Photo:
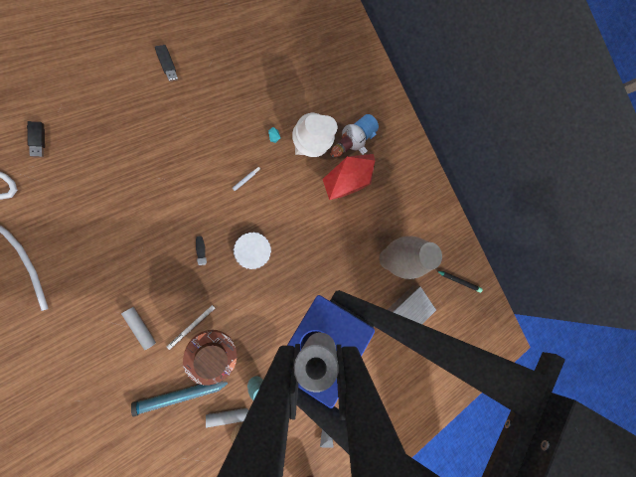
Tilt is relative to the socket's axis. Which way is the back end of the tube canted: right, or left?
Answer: It's canted left.
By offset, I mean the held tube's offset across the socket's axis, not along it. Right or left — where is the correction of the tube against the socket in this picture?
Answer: Left
